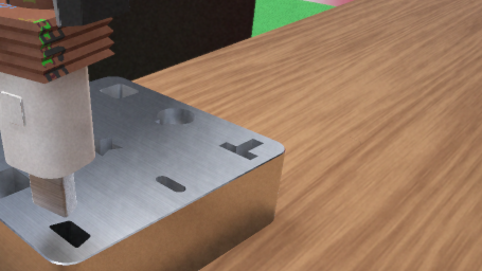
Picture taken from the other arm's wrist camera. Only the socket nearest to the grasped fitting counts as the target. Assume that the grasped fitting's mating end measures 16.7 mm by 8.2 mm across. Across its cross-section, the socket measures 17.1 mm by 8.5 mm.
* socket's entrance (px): (71, 232)
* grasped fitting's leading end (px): (57, 205)
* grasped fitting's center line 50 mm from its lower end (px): (39, 69)
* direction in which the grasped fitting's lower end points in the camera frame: [0.04, 0.88, 0.47]
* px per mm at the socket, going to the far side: 1.7
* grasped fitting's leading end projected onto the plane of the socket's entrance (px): (58, 231)

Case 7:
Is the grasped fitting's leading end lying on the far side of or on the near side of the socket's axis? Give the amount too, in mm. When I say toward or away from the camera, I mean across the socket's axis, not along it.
far side, 0.9 mm

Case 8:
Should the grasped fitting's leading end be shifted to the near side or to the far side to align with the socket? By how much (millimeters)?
near side, 0.9 mm

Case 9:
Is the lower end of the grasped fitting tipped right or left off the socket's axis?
right

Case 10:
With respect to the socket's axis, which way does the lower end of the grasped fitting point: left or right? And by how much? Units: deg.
right, 3 degrees

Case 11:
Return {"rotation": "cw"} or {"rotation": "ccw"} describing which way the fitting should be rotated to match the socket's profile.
{"rotation": "cw"}
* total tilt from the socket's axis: 4 degrees
